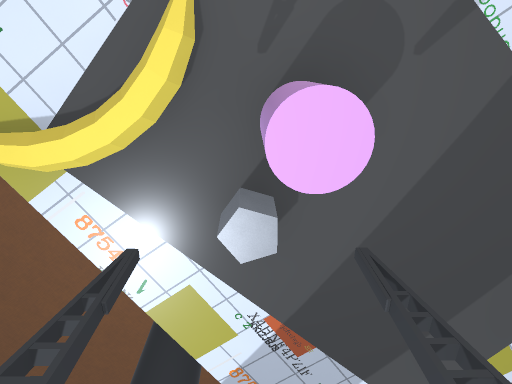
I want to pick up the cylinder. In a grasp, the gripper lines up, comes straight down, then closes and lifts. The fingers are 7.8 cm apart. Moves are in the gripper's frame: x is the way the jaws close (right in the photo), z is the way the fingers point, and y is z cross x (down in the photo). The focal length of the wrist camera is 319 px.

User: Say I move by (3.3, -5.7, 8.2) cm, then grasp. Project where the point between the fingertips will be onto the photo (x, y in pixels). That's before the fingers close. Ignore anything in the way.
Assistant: (308, 80)

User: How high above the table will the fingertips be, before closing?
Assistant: 2.3 cm

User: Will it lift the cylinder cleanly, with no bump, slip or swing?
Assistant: No

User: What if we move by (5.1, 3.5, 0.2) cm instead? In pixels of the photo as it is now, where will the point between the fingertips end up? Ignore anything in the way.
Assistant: (371, 323)

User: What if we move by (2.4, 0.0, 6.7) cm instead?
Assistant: (289, 189)

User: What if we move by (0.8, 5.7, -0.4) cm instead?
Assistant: (267, 376)

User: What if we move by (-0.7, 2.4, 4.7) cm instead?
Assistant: (234, 245)

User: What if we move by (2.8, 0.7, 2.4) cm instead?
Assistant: (311, 238)

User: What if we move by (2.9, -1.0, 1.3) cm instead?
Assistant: (321, 213)

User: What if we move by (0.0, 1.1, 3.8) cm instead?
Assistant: (247, 231)
